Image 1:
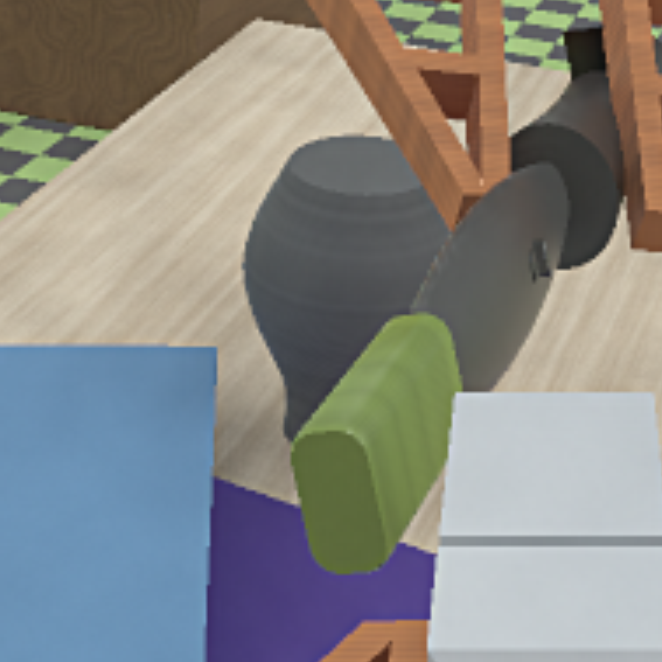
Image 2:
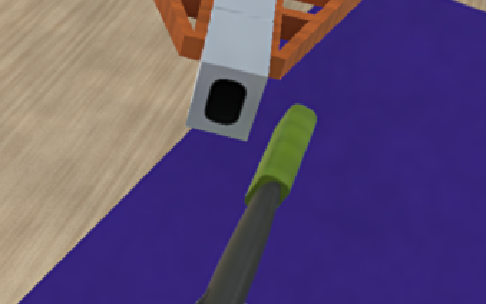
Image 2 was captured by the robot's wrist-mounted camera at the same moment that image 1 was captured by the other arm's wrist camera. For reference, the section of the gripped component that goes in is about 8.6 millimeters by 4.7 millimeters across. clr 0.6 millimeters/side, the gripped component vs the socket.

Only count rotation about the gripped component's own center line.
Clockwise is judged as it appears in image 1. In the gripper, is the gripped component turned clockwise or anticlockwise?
anticlockwise
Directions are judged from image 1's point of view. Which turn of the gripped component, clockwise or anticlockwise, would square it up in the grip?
clockwise
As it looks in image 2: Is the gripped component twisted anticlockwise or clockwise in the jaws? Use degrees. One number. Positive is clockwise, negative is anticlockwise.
21
